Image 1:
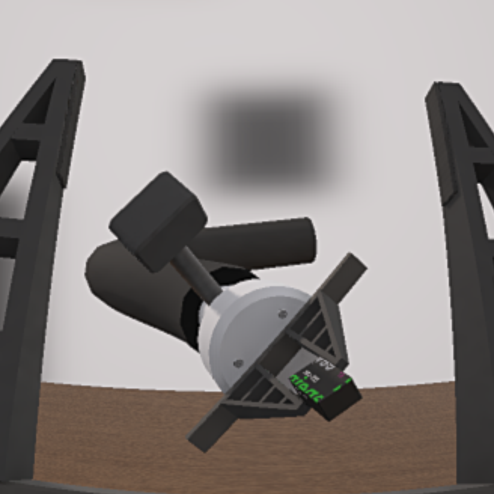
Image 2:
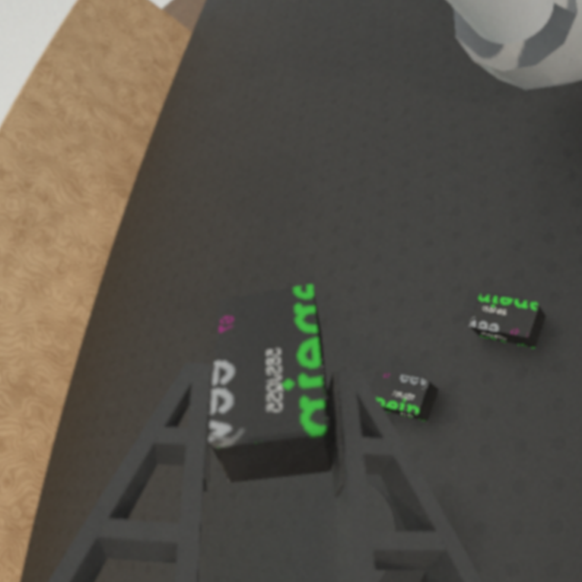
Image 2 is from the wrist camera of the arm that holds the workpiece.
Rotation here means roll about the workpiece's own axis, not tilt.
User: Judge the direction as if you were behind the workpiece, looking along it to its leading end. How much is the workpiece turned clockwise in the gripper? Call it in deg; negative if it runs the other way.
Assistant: -17

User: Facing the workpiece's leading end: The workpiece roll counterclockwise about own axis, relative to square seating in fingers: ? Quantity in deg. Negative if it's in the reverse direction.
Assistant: -17

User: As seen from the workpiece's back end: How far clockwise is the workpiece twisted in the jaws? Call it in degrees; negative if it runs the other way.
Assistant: -17

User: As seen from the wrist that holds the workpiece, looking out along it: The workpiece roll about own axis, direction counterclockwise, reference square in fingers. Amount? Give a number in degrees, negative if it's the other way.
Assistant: 17

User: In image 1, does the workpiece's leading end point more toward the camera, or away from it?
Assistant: toward
